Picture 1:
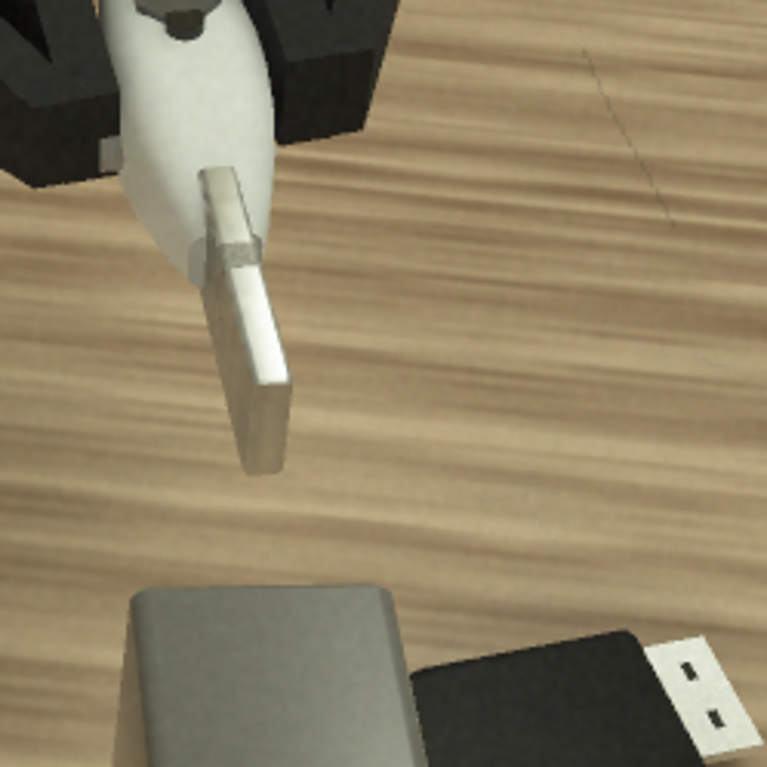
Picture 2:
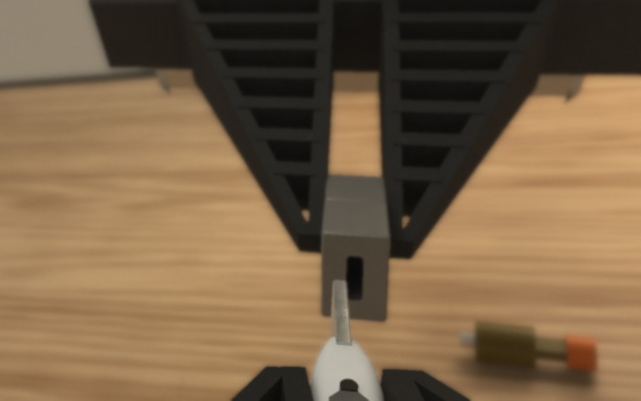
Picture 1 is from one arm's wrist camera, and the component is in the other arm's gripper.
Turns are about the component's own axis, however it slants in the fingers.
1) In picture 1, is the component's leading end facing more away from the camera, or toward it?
toward
